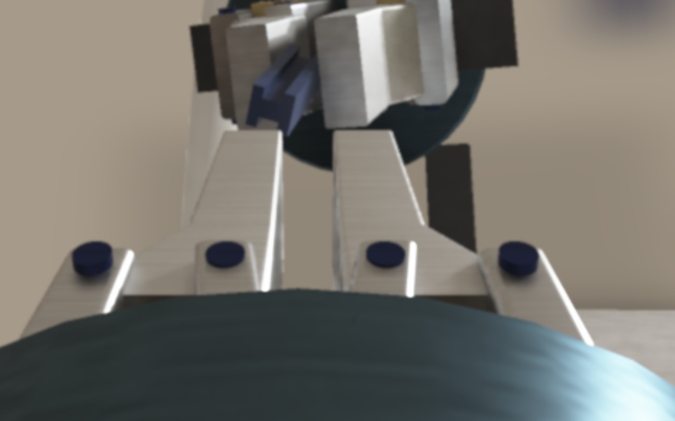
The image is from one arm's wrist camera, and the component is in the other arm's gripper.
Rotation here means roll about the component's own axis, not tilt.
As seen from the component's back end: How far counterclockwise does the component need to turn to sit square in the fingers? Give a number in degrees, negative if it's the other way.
-20.7
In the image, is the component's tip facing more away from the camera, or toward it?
Toward
